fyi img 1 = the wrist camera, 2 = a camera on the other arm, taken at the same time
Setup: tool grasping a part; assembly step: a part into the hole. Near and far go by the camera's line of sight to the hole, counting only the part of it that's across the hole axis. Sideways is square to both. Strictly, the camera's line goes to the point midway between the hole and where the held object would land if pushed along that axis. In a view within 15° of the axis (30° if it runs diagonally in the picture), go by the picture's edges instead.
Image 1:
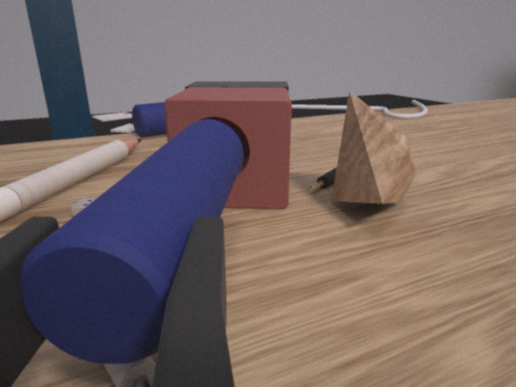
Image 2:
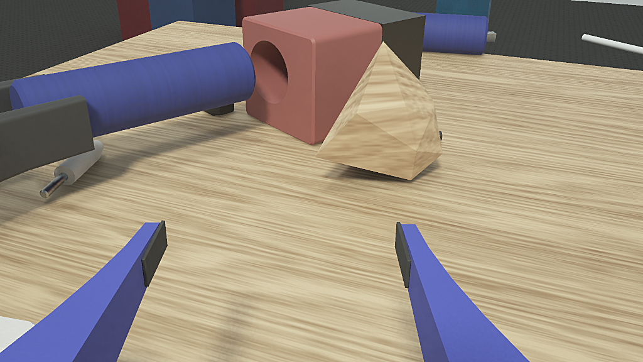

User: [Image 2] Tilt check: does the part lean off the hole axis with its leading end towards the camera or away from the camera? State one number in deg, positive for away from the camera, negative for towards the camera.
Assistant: -2

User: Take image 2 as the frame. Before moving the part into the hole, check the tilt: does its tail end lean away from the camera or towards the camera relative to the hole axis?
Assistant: away

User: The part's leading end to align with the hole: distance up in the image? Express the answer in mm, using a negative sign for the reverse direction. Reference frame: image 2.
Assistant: -4

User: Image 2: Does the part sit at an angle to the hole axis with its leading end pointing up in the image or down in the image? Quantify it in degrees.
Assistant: down, 1 degree

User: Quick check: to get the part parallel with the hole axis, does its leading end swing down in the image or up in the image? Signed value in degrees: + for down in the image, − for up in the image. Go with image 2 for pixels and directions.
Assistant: -1

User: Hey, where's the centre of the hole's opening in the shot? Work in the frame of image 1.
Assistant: [215, 151]

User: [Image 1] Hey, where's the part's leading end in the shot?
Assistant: [210, 152]

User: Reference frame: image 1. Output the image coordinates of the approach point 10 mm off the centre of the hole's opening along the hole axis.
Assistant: [212, 156]

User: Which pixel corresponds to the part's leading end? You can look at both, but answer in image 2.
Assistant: [241, 71]

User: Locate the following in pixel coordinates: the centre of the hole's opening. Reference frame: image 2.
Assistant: [268, 72]

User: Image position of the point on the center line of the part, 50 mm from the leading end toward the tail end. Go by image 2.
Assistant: [152, 89]

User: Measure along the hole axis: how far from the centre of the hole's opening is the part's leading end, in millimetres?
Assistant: 18 mm

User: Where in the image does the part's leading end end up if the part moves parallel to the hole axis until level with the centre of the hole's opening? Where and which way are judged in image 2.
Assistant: [268, 64]

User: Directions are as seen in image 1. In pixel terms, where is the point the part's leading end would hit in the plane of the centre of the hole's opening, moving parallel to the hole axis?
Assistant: [216, 142]
